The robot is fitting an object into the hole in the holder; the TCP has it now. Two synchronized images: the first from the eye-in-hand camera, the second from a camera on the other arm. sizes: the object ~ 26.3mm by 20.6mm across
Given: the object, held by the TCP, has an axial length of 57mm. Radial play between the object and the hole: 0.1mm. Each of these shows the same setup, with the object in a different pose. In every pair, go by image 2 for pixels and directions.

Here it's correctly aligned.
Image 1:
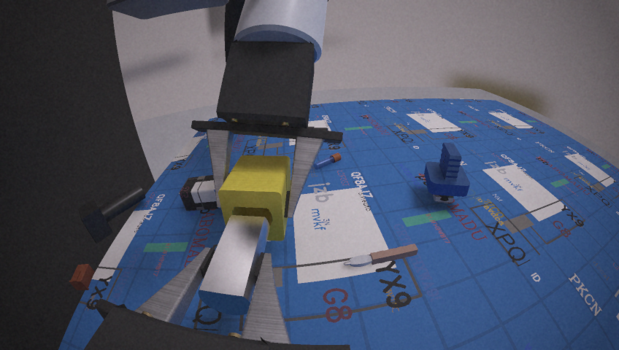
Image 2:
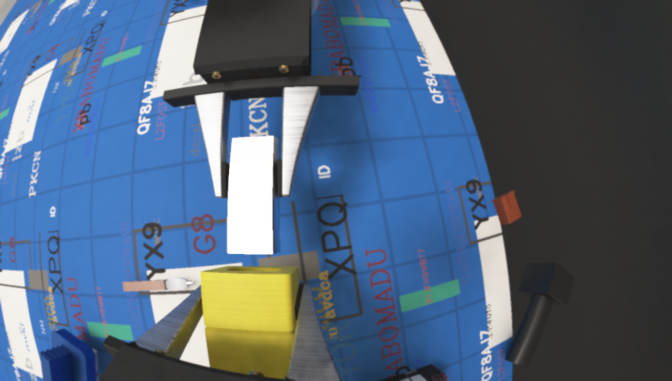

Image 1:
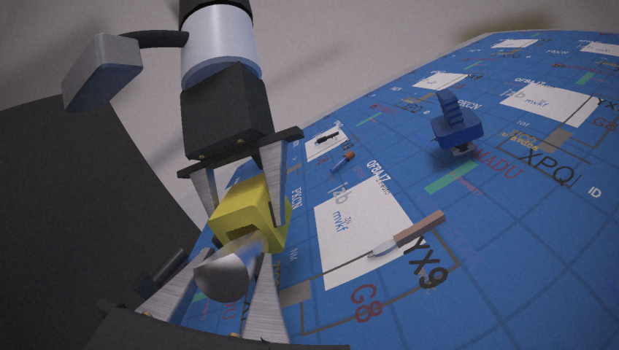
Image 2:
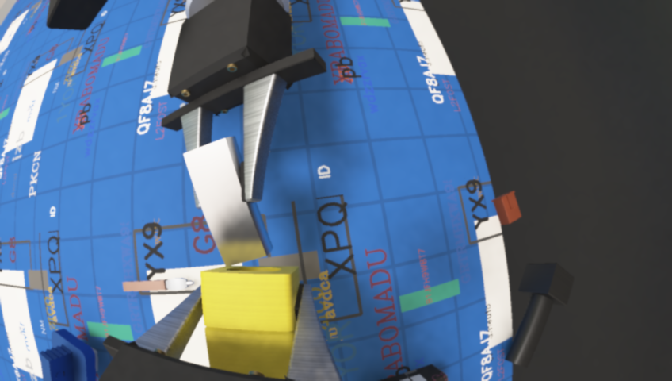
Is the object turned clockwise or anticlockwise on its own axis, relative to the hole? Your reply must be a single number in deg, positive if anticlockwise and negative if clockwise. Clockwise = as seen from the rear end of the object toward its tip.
1
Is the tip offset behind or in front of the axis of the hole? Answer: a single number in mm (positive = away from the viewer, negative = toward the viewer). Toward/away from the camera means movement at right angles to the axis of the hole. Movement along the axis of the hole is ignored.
4.0

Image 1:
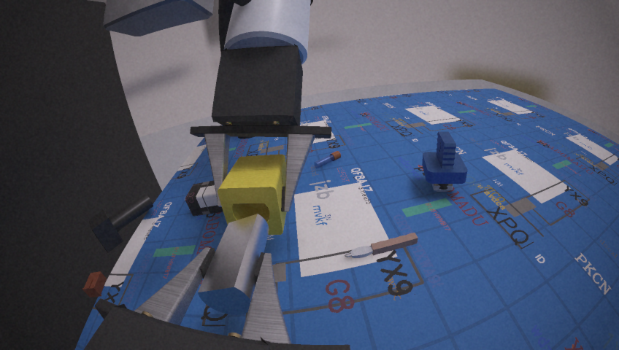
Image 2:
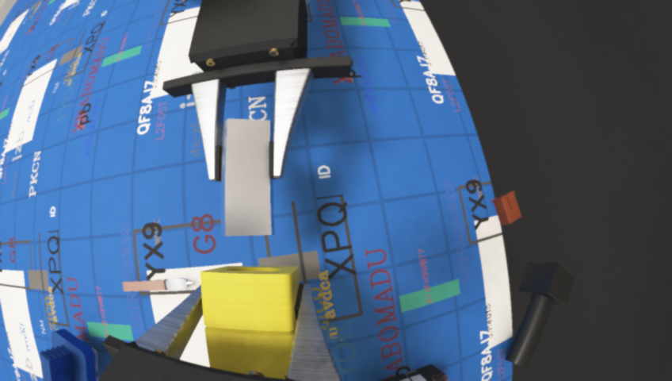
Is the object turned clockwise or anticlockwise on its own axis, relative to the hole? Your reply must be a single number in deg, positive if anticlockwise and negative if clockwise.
18
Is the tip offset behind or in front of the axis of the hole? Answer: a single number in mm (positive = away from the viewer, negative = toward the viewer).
-0.3

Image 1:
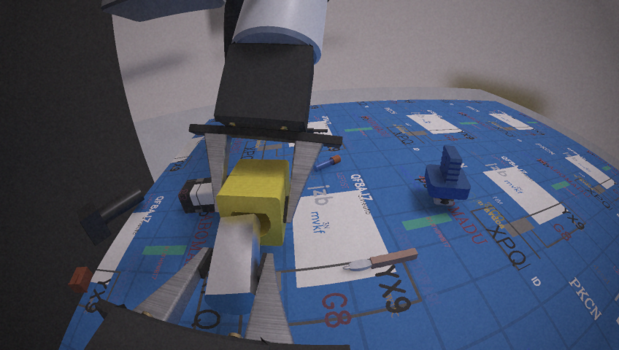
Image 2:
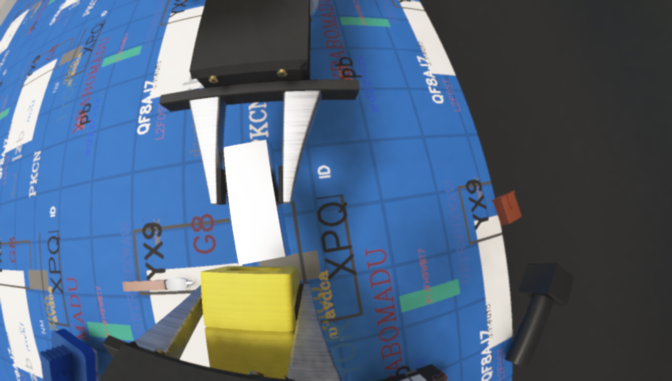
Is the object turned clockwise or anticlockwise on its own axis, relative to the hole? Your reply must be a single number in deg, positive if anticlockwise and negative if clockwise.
5
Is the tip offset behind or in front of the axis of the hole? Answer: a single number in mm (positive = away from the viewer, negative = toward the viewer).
-2.9

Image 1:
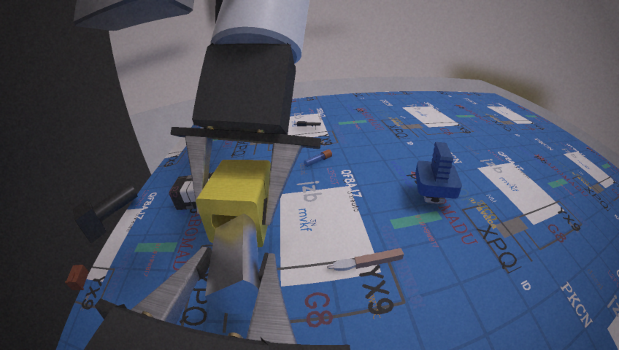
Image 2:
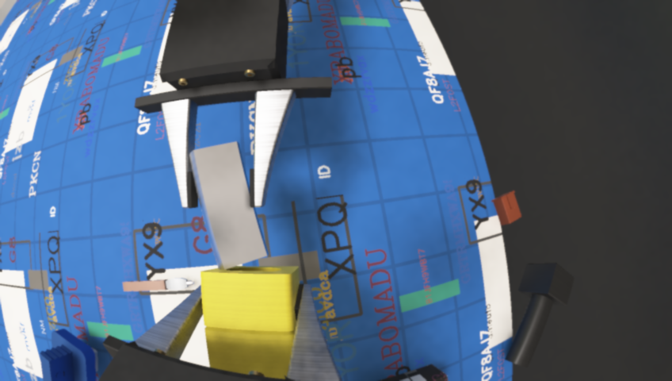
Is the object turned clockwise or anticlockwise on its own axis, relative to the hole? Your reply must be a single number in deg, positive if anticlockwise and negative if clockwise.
25
